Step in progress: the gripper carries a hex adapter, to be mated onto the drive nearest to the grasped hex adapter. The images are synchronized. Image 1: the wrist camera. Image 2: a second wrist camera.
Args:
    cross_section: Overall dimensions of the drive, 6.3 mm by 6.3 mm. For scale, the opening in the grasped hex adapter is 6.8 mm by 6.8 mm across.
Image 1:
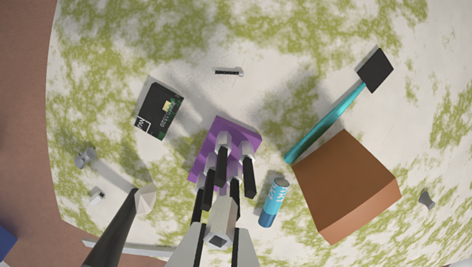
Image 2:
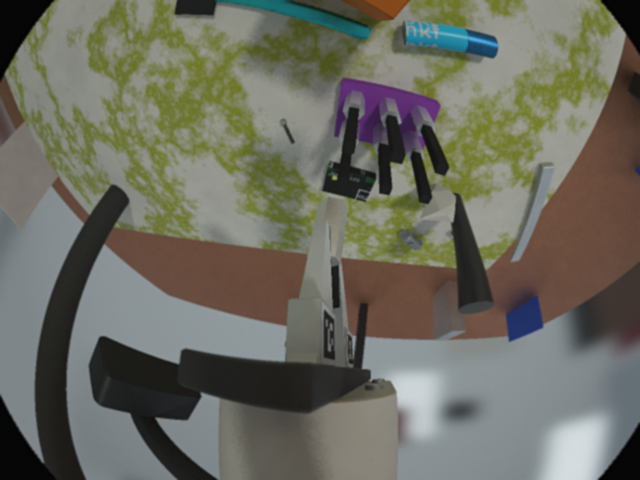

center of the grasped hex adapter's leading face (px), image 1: (225,204)
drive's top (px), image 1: (219,183)
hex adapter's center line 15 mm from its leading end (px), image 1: (221,223)
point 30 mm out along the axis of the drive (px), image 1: (216,216)
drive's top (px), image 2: (342,182)
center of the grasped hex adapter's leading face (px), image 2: (333,205)
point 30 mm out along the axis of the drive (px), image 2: (335,225)
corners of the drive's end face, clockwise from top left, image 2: (337,176), (348,178), (347,187), (335,185)
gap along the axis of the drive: 21.6 mm
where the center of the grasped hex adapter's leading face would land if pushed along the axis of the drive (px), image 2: (338,176)
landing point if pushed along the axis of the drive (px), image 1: (226,182)

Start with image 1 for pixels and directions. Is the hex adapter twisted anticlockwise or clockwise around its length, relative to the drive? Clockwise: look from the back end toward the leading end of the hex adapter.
clockwise

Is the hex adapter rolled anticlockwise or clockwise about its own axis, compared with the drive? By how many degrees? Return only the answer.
7 degrees clockwise

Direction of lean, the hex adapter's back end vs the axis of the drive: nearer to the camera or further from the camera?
nearer

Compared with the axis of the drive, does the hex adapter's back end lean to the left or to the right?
left
